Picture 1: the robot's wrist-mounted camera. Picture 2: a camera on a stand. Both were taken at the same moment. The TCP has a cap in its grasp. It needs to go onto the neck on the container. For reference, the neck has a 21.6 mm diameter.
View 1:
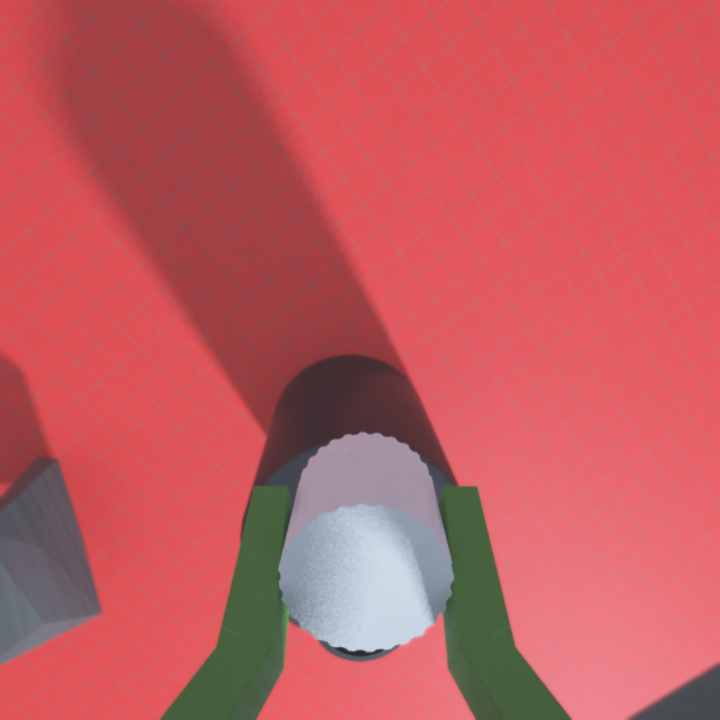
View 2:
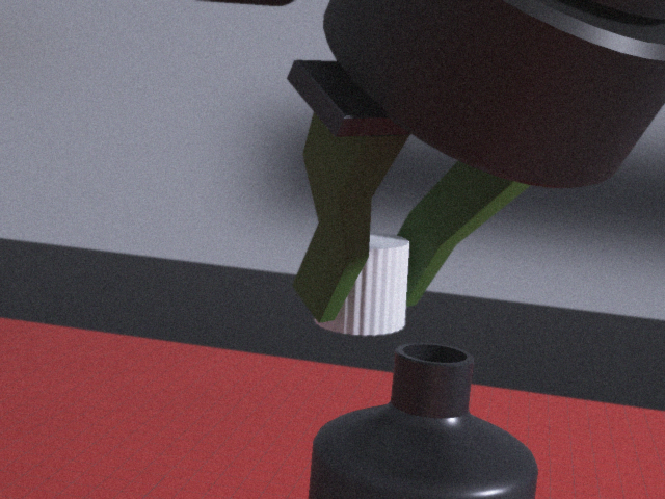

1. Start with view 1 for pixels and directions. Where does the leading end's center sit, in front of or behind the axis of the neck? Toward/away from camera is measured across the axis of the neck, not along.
in front

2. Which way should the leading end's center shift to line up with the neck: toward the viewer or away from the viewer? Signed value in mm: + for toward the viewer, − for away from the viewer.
-32.2

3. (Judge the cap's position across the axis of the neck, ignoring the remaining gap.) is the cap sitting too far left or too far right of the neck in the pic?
too far right

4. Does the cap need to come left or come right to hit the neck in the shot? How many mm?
Left, 2.9 mm

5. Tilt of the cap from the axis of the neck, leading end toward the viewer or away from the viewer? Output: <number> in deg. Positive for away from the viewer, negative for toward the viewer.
0

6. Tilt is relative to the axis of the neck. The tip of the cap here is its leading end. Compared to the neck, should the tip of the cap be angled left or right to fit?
Left.
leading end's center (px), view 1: (365, 494)
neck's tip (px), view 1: (362, 623)
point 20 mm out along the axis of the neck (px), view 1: (367, 707)
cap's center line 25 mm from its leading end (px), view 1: (365, 580)
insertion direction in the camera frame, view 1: [-0.06, -0.28, 0.96]
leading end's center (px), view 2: (359, 321)
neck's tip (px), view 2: (434, 353)
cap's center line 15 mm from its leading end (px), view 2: (361, 273)
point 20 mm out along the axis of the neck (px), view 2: (442, 282)
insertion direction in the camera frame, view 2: [-0.08, 0.98, 0.17]
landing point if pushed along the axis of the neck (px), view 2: (359, 324)
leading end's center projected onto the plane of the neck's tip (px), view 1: (365, 492)
